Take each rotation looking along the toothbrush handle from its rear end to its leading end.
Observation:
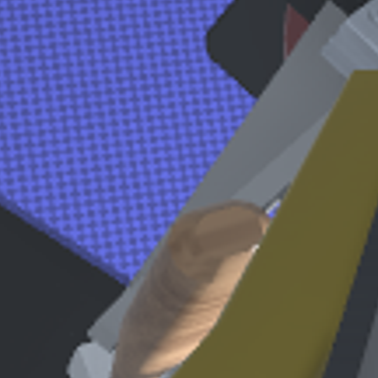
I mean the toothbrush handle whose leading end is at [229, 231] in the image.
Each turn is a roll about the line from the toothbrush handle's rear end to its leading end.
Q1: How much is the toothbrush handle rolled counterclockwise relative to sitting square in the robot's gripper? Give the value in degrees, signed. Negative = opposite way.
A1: +27
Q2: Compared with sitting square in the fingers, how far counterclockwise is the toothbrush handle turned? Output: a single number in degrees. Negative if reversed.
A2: +27
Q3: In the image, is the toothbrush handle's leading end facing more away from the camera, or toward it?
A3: toward
